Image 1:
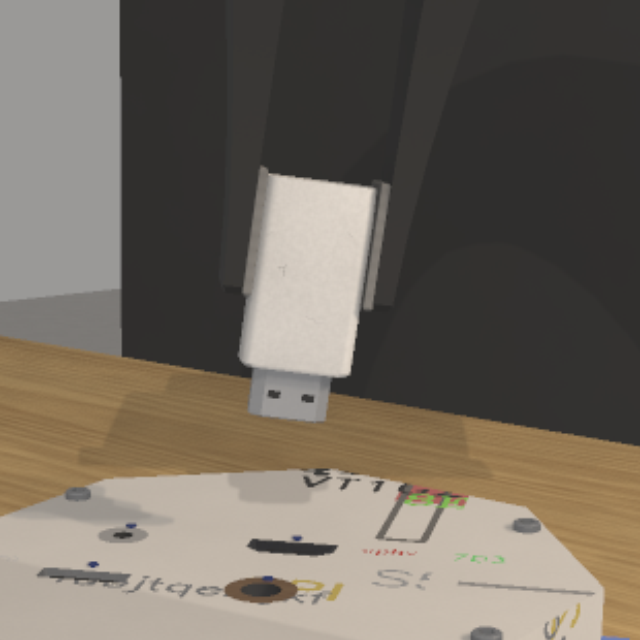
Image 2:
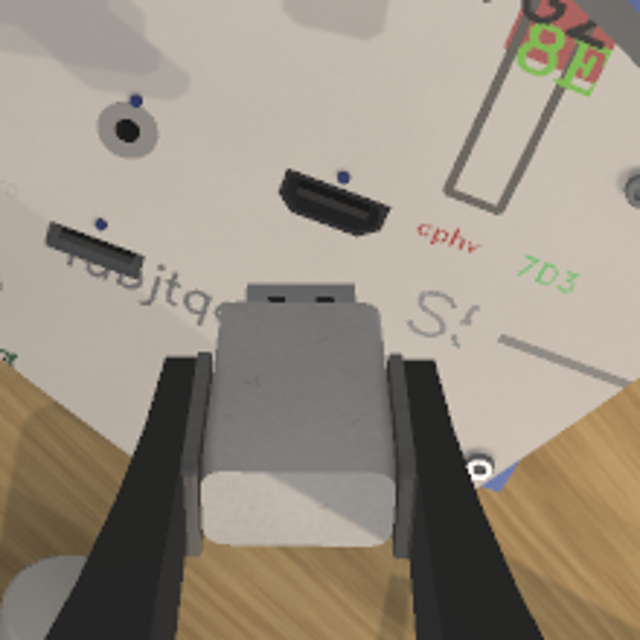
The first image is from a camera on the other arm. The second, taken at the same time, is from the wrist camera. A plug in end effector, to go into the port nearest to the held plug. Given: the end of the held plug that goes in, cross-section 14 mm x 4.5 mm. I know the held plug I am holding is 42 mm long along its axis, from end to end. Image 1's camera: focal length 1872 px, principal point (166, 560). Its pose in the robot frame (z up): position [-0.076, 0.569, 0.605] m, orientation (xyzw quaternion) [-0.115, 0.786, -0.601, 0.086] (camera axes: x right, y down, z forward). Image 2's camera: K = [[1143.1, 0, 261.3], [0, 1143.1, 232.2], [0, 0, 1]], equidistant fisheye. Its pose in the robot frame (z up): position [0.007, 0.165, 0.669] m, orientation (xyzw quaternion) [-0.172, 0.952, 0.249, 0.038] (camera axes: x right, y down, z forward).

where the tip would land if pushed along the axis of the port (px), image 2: (326, 203)
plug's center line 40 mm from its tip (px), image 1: (318, 194)
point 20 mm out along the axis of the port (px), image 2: (312, 280)
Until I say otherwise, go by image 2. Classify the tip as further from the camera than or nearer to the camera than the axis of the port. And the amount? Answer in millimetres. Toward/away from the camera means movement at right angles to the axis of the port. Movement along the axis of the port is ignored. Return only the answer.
0 mm
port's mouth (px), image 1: (290, 548)
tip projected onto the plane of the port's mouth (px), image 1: (285, 547)
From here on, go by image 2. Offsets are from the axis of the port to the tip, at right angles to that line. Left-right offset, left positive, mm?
1 mm
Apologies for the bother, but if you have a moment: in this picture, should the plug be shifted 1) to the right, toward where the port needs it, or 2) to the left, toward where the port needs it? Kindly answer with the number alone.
1
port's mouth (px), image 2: (331, 206)
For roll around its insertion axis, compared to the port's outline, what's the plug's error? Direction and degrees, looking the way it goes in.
Counterclockwise 19°
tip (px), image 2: (300, 297)
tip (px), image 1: (286, 417)
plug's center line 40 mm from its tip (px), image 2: (298, 495)
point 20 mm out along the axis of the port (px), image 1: (291, 443)
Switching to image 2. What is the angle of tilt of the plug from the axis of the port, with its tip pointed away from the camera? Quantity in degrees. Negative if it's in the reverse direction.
6
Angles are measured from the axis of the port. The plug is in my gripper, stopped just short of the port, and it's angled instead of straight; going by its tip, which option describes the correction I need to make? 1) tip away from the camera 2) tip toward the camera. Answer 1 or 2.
2
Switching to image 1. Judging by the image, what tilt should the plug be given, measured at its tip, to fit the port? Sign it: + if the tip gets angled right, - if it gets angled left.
8°
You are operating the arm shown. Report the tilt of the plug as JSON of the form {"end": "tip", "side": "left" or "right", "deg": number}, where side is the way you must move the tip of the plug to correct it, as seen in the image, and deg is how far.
{"end": "tip", "side": "right", "deg": 8}
